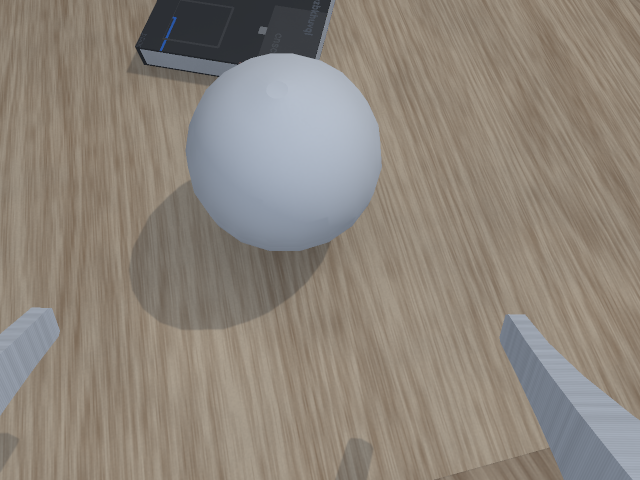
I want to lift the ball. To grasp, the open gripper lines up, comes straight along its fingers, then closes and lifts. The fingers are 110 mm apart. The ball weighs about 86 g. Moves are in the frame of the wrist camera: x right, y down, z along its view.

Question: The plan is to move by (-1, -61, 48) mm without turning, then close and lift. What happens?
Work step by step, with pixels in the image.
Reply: Open fingertips: (135, 124) and (442, 128)
Their height above the table: 31 mm
Way in: clear.
The fingers overlap it by 44 mm from their tips.
Width at the pads: 64 mm
Once gripped, the pads press on it head-on.
Weight: about 86 g
Center of mass: (285, 156)
The pads can hold that.
Answer: It's held firmly, and lifts cleanly.

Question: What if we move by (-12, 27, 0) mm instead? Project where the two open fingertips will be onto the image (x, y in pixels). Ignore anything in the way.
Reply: (8, 428) and (454, 434)

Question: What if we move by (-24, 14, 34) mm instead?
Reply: (47, 343) and (383, 348)

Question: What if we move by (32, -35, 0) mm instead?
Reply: (186, 176) and (633, 182)
